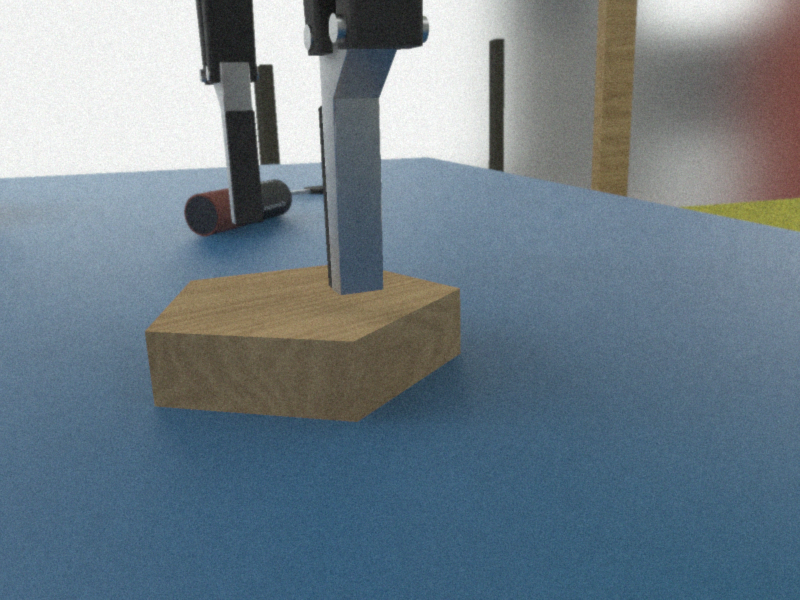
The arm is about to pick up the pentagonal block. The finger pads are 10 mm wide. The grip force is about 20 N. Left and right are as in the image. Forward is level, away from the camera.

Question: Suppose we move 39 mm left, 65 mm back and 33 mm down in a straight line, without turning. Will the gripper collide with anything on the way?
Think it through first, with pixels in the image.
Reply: Path of the gripper's tip: (288, 247) to (60, 472)
Height above the table: 22 mm to -11 mm
After 15 mm, a finger hits the pentagonal block at (333, 324).
Answer: Yes.
